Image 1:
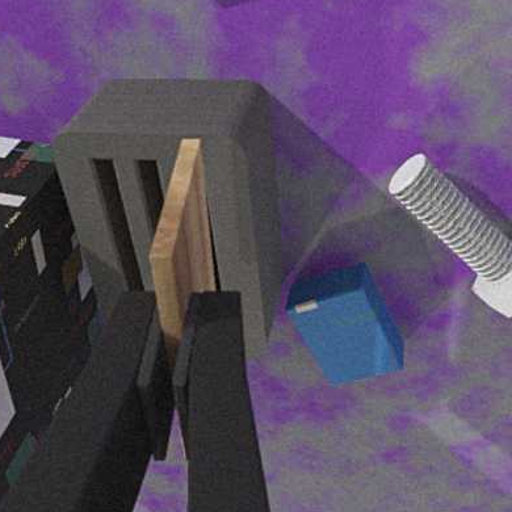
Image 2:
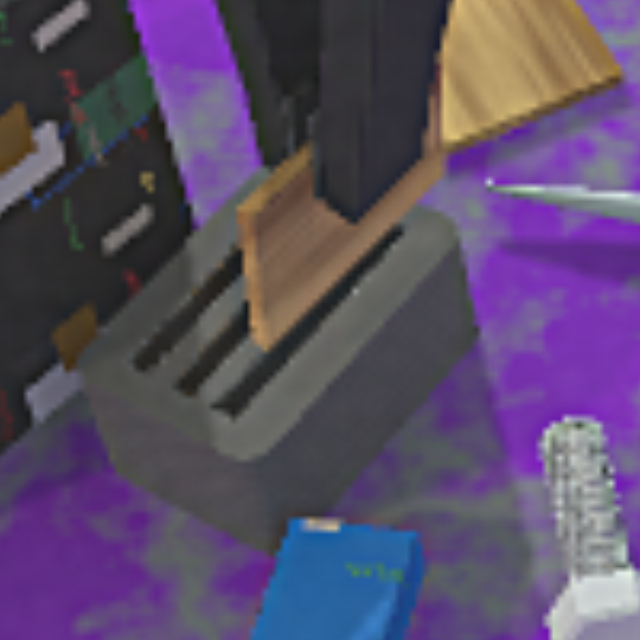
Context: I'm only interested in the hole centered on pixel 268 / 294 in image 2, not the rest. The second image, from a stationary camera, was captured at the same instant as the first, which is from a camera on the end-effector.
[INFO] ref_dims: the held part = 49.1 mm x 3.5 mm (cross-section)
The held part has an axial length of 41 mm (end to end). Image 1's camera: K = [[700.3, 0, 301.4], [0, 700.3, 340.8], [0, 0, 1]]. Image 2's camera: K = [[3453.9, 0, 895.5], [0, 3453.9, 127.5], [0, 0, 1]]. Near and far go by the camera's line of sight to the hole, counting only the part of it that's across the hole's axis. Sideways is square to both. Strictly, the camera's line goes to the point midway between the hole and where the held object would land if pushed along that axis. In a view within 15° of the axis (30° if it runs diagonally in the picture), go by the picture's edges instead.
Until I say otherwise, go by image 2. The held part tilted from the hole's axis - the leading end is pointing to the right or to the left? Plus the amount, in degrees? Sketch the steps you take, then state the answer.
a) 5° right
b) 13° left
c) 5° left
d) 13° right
Leading end at [350, 256]
10 mm back along its center line: [348, 224]
If it were straight, that would be at [341, 221]
The difference has a component of 5.1 px to the right
At about 5.64 px/mm, that's 5.1 / 5.64 = 0.9 mm
Its back end leans asin(0.9 / 10) = 5° that way, so its leading end points to the left
=> c
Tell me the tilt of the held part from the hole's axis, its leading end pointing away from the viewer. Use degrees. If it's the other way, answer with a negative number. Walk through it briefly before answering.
Leading end at [350, 256]
10 mm back along its center line: [348, 224]
If it were straight, that would be at [341, 221]
The difference has a component of 4.6 px toward the viewer
At about 4.19 px/mm, that's 4.6 / 4.19 = 1.1 mm
Its back end leans asin(1.1 / 10) = 6° that way, so its leading end points away from the viewer
=> 6
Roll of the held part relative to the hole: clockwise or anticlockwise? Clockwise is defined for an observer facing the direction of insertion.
Clockwise
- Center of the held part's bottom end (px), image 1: [203, 242]
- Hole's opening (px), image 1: [166, 256]
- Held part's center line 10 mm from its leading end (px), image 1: [198, 269]
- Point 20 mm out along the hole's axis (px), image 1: [140, 308]
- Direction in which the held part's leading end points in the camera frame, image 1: [0.00, -0.66, 0.75]
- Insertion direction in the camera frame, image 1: [0.14, -0.66, 0.74]
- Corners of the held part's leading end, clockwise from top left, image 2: [252, 340], [430, 166], [444, 175], [267, 350]
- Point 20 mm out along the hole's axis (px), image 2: [249, 224]
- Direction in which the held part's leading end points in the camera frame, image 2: [-0.08, 0.60, 0.80]
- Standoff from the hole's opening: 8.3 mm
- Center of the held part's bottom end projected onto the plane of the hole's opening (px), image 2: [357, 285]
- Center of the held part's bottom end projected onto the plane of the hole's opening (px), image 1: [211, 222]
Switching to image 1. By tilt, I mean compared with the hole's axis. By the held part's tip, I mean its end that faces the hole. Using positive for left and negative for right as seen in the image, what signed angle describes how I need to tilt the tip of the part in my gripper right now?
-7°
